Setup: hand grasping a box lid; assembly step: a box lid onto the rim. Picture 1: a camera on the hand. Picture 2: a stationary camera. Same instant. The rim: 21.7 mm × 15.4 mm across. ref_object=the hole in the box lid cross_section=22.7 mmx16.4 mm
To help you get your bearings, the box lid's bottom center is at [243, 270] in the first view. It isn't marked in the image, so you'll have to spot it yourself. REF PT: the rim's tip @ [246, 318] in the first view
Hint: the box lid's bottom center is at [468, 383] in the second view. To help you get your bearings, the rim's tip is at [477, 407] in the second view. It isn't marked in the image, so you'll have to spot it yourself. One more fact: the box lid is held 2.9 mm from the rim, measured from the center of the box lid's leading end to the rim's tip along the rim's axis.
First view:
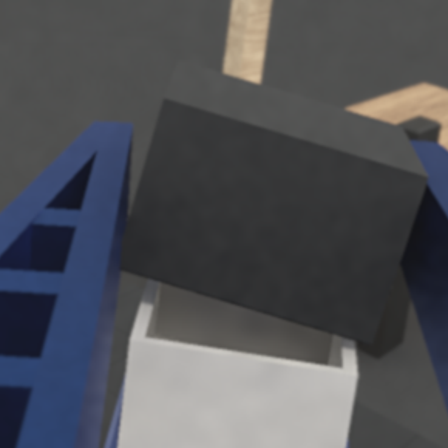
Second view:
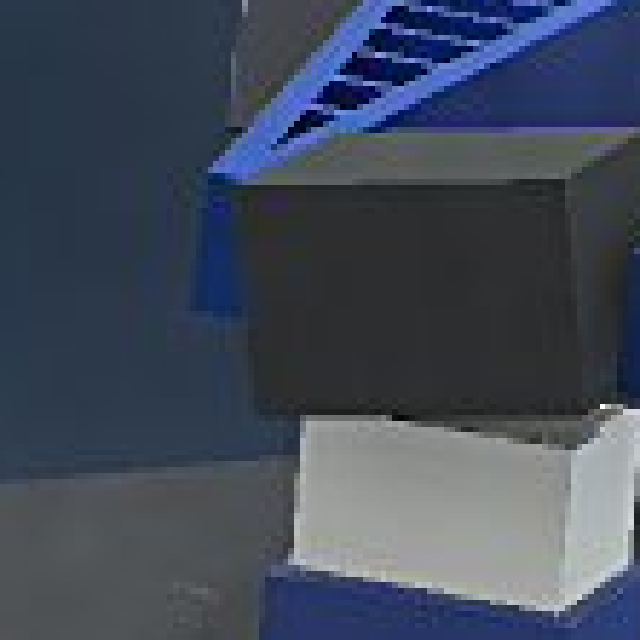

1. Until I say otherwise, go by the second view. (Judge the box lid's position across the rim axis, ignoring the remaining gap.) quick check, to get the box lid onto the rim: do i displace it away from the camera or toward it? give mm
away from the camera, 5 mm

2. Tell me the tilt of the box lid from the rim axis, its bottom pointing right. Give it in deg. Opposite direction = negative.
+10.3

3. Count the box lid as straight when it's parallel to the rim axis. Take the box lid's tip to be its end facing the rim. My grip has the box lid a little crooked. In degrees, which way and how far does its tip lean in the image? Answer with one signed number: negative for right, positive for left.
-10.3°

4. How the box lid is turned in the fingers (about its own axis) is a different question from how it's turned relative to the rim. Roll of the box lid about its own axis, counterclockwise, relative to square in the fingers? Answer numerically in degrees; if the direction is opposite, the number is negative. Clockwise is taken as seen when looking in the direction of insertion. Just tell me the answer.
-3.7

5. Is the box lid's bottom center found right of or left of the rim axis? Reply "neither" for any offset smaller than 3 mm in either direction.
neither

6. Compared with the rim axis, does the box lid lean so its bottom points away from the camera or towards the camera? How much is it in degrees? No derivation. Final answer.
Away, 1.3°

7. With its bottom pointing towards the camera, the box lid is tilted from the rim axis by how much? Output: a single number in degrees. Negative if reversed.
-1.3
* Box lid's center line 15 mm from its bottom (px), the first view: [285, 137]
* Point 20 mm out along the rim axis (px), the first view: [272, 132]
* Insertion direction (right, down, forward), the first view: [-0.11, 0.97, 0.23]
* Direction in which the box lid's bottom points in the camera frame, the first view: [-0.28, 0.95, 0.16]
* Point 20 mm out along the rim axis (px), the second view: [498, 152]
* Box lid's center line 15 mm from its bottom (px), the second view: [448, 189]
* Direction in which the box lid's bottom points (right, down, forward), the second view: [0.06, 0.97, 0.22]
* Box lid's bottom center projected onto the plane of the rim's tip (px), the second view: [465, 421]
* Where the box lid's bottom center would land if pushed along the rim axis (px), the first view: [239, 295]

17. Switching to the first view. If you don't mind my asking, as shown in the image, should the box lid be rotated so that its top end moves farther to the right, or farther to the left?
Its top end should move 9.0° farther to the left.
